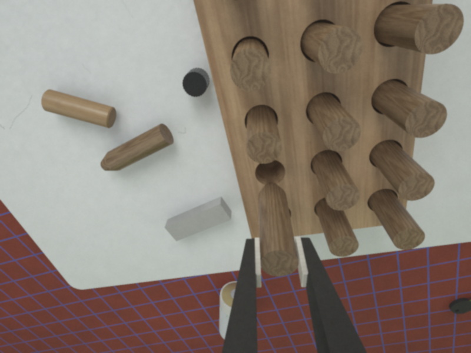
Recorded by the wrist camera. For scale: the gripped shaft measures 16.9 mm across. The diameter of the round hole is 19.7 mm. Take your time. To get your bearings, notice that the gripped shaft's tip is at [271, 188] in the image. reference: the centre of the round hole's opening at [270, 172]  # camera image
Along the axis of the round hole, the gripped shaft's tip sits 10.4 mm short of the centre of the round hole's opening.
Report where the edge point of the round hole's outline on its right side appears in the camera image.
[285, 170]
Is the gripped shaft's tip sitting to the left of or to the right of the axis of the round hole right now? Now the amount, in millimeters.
1 mm left
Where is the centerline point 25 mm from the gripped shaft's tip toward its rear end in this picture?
[273, 213]
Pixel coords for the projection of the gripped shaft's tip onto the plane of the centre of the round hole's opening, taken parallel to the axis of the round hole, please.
[269, 179]
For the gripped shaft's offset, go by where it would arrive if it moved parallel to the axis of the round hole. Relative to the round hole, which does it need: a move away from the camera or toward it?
toward
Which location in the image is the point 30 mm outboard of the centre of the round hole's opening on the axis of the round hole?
[273, 199]
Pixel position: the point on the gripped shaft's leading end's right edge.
[278, 187]
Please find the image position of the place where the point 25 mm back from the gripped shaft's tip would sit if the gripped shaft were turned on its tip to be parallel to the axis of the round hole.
[274, 212]
